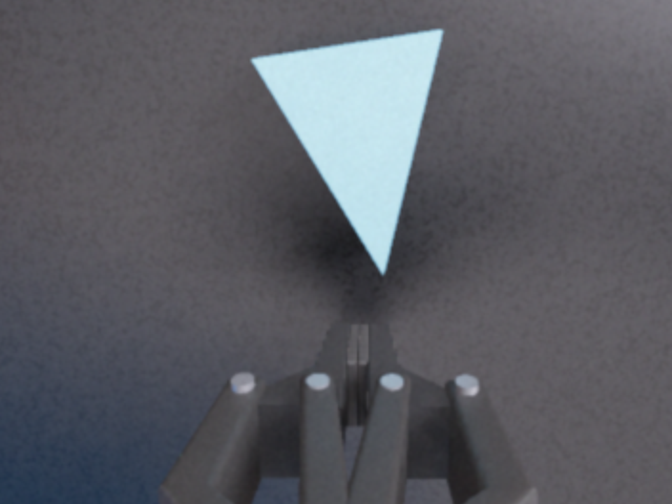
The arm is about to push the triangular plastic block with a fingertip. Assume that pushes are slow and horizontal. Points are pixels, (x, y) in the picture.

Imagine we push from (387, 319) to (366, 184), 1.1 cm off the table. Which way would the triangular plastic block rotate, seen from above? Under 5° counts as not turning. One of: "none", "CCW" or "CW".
none
